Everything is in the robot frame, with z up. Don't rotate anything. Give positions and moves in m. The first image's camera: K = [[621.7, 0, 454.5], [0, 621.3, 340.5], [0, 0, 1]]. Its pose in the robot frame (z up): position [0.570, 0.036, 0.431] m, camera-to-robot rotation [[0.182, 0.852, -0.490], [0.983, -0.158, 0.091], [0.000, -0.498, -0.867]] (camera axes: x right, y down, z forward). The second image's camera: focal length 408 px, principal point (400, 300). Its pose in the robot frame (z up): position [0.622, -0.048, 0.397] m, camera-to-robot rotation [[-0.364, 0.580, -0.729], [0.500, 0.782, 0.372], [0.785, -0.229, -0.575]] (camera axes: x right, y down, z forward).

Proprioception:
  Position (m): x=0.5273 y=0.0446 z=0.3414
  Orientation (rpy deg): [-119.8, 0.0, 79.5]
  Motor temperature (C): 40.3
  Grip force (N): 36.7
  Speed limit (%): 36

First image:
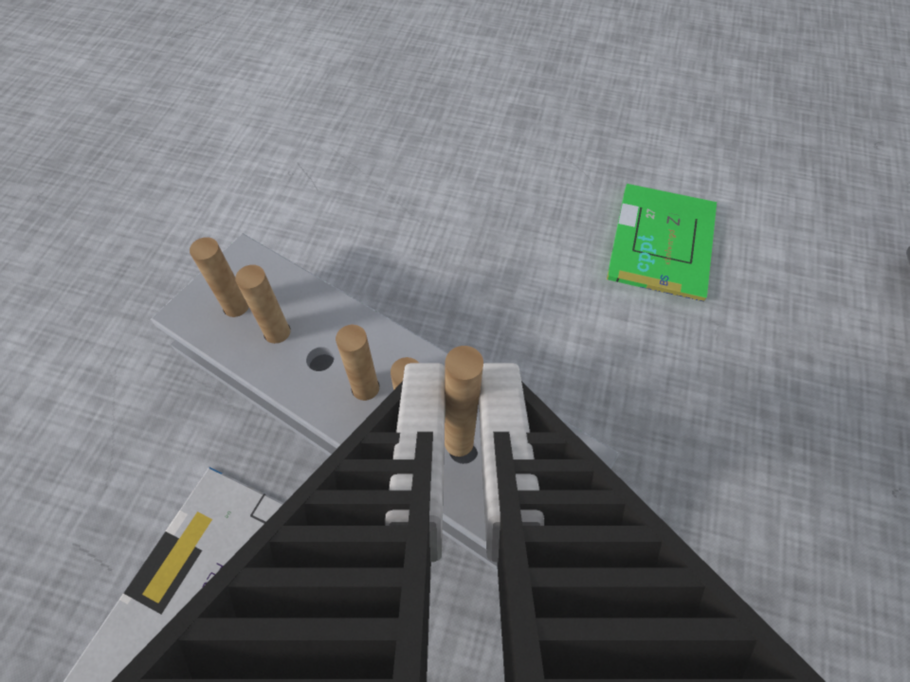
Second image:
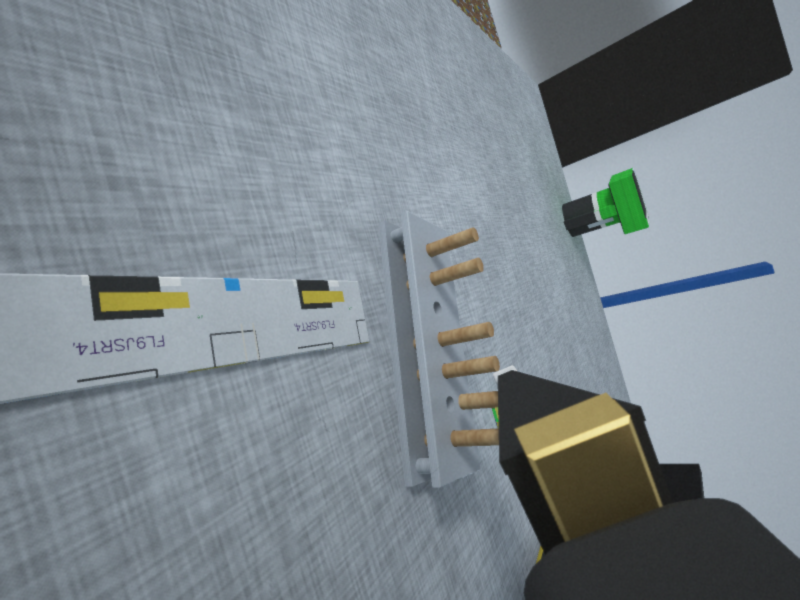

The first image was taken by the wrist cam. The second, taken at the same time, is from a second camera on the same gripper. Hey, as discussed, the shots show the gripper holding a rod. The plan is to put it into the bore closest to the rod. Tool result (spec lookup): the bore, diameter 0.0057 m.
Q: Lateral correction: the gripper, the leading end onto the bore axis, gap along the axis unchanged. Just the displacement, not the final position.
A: x=-0.0005 y=0.0010 z=0.0000
